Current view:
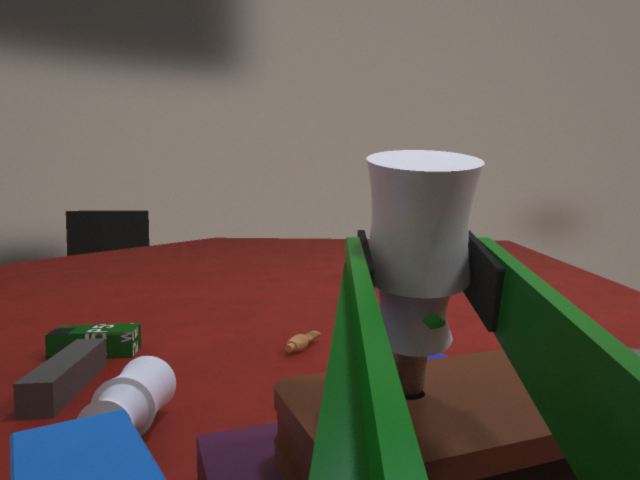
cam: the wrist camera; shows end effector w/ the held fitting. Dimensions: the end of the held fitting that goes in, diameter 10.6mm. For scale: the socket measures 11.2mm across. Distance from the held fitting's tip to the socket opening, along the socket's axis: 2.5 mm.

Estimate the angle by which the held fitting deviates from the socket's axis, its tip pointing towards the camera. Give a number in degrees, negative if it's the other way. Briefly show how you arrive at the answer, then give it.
If it were straight, the held fitting would be seen about 70° from end-on
It's seen about 54° from end-on
Its tail end leans 70 - 54 = 16° nearer to the camera, so its tip points further from the camera
Final answer: -16
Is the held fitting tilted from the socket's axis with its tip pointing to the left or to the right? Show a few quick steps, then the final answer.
Tip at (406, 384)
50 mm back along its center line: (418, 228)
If it were straight, that would be at (407, 219)
The difference has a component of 10.4 px to the right
At about 3.61 px/mm, that's 10.4 / 3.61 = 2.9 mm
Its tail end leans asin(2.9 / 50) = 3° that way, so its tip points to the left
Final answer: Left
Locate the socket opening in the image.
(406, 392)
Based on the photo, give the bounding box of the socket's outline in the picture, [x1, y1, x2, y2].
[387, 386, 425, 400]
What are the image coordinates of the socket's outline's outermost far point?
(406, 386)
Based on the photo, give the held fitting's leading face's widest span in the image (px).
34
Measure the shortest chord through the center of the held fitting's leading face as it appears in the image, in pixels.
20
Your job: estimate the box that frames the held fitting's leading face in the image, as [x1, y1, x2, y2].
[390, 374, 423, 395]
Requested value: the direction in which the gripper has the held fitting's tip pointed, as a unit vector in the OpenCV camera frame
[0.00, 0.94, 0.34]
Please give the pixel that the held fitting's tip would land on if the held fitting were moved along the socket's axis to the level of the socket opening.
(406, 392)
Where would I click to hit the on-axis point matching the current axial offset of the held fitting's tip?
(406, 384)
